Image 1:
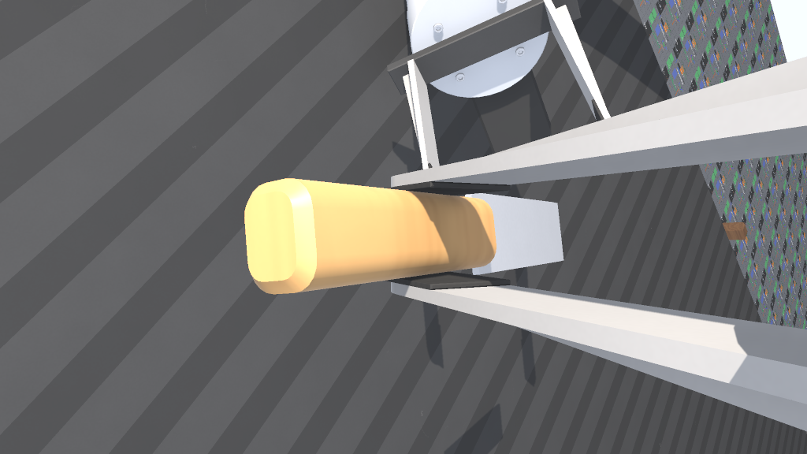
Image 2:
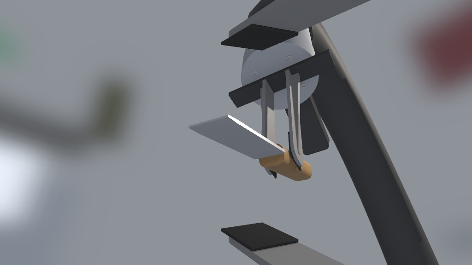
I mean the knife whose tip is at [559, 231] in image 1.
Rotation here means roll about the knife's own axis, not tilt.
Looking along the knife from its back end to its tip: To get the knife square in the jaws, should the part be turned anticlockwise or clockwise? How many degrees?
clockwise, 6°

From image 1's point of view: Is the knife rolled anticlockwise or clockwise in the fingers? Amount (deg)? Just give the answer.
anticlockwise, 6°
